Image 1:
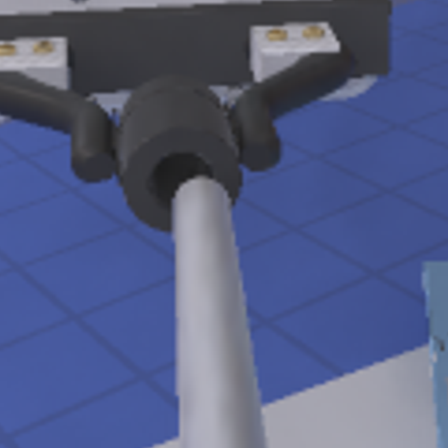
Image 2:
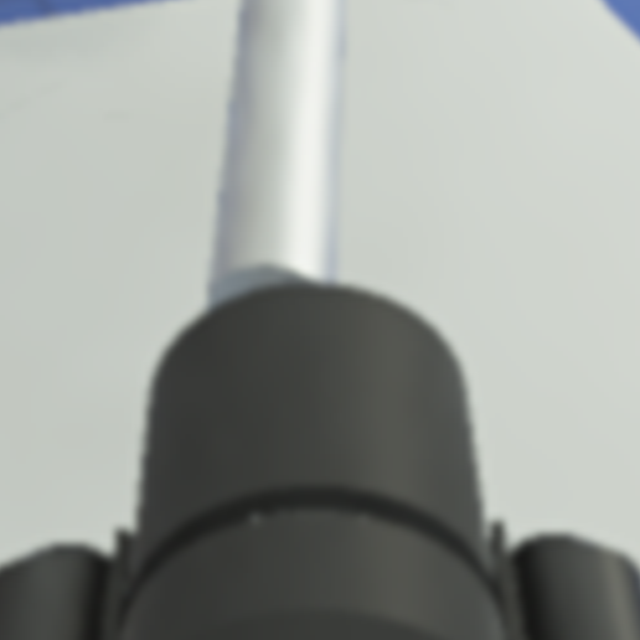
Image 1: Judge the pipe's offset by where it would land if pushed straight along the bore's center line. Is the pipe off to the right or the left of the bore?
It's off to the right.
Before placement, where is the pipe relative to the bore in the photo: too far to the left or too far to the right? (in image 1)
It's too far to the right.
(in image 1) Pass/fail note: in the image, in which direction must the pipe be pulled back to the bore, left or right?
Left
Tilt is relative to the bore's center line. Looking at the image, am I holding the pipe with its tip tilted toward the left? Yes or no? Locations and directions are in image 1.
No
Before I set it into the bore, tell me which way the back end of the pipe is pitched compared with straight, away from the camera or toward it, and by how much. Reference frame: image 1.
Toward the camera by 7.8°
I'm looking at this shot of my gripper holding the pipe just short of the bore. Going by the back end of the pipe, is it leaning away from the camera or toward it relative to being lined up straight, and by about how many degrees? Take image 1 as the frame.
Toward the camera, 7.8°
